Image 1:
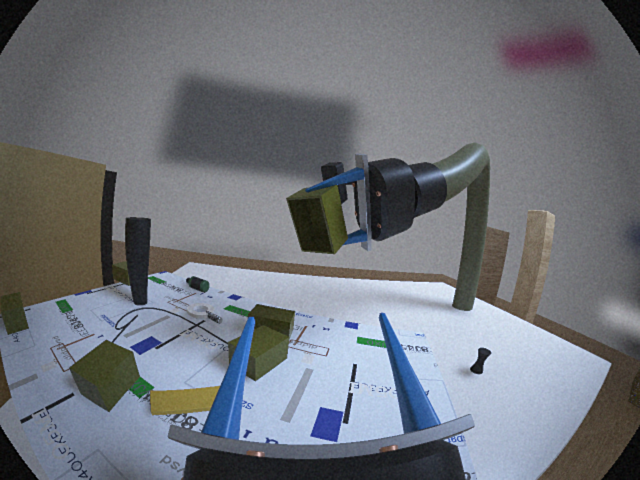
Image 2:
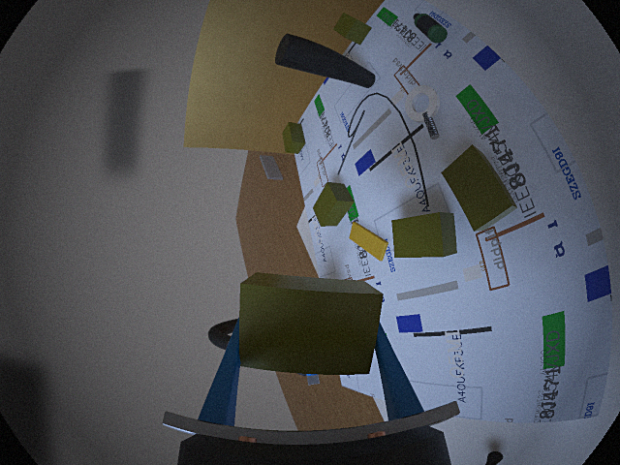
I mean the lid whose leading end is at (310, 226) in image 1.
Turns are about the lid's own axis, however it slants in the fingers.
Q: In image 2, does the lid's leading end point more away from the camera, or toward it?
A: away
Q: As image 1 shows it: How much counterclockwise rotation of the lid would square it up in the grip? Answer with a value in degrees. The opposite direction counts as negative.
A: -6.6
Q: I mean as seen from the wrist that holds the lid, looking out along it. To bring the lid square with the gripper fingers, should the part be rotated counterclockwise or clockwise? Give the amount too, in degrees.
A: counterclockwise, 6.6°
